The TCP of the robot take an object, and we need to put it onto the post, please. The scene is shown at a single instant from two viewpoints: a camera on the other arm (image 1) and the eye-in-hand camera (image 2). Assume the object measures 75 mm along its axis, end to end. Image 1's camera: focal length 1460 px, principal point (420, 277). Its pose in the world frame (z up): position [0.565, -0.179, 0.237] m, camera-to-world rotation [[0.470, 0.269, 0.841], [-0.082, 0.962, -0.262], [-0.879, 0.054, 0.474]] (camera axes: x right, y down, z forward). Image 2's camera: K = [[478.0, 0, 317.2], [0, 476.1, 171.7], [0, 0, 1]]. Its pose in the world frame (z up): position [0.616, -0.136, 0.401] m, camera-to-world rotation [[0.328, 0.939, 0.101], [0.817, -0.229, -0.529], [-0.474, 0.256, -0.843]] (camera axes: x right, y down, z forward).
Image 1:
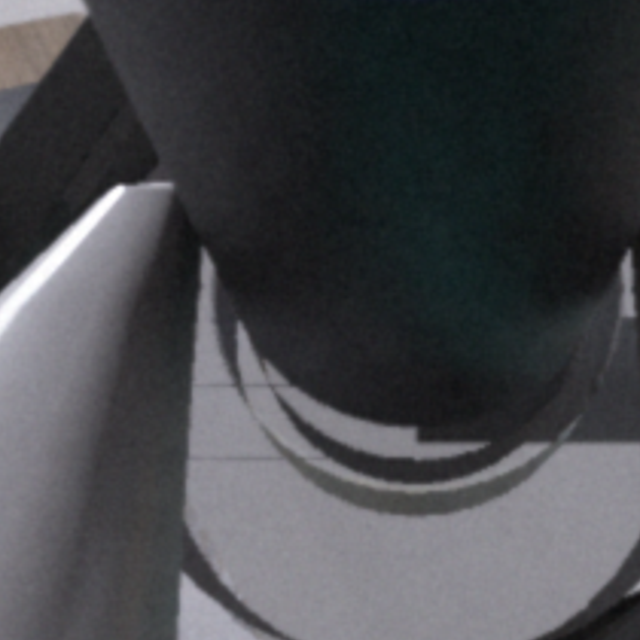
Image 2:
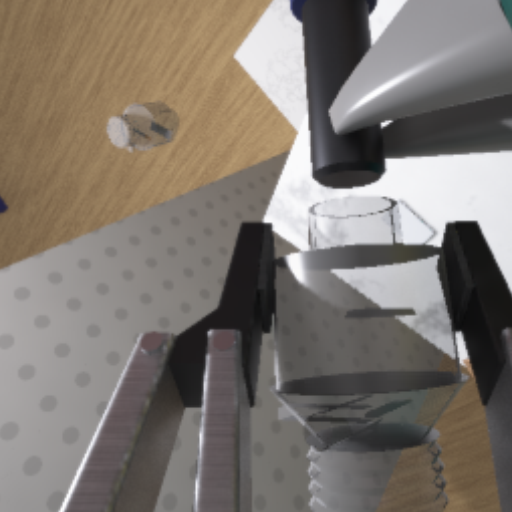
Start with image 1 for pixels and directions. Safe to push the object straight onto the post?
Yes. It's lined up and straight, so slide it straight on.
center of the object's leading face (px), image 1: (417, 283)
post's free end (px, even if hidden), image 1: (416, 244)
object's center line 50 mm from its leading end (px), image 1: (416, 415)
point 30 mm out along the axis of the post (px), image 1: (416, 353)
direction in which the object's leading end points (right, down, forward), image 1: [0.00, -0.26, -0.97]
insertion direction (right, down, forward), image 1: [0.00, -0.26, -0.96]
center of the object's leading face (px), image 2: (352, 207)
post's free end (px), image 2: (349, 180)
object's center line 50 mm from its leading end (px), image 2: (368, 393)
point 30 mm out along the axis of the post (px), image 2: (358, 282)
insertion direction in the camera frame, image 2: [-0.06, -0.95, 0.31]
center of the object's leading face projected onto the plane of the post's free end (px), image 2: (349, 180)
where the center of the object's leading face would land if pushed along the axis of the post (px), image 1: (417, 245)

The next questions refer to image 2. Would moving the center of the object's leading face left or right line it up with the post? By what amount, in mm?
left, 0.1 mm

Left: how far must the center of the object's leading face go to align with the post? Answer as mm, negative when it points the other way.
0.1
